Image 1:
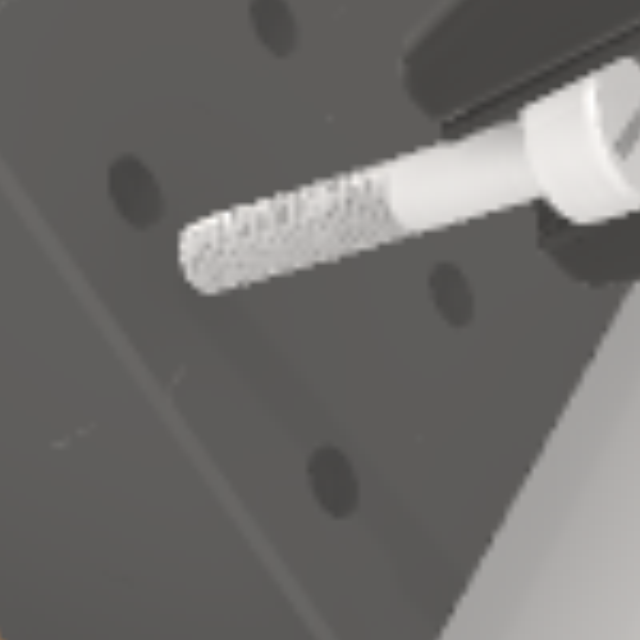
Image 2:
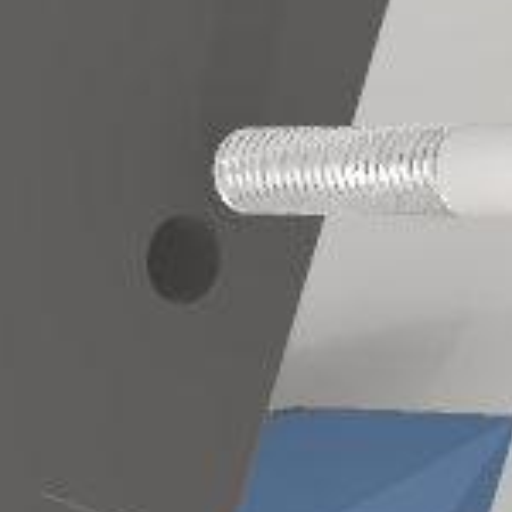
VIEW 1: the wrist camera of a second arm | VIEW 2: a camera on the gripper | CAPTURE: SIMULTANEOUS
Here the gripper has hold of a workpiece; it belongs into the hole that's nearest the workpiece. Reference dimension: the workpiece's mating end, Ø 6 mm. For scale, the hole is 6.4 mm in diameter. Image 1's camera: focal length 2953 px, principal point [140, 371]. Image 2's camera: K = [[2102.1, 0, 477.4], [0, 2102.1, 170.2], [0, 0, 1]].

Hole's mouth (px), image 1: [135, 192]
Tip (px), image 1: [201, 258]
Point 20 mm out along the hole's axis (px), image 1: [330, 103]
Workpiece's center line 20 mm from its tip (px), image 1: [406, 196]
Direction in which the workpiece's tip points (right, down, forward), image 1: [-0.75, 0.21, 0.63]
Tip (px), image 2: [243, 170]
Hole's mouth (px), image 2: [184, 258]
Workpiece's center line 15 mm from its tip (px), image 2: [403, 170]
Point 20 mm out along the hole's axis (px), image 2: [382, 287]
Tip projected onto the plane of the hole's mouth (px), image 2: [221, 168]
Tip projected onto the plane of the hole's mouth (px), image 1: [179, 267]
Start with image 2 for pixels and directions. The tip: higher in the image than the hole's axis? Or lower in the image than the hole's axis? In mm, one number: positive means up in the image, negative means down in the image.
6.5
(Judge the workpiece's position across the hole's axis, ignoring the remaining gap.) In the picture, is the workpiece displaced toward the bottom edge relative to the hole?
No
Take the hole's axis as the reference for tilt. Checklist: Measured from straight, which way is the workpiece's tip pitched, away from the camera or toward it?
The tip is pitched 3° toward the camera.
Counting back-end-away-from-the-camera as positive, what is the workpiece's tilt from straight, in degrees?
3 degrees
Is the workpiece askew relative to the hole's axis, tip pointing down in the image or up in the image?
Down
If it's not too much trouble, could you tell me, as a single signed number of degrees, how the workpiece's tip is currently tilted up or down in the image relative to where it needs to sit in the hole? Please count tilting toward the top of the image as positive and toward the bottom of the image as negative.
-4°
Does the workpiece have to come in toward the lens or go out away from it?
in
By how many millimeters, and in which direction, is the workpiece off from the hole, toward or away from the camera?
2.3 mm away from the camera
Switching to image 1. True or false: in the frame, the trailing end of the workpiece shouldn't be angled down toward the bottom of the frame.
True
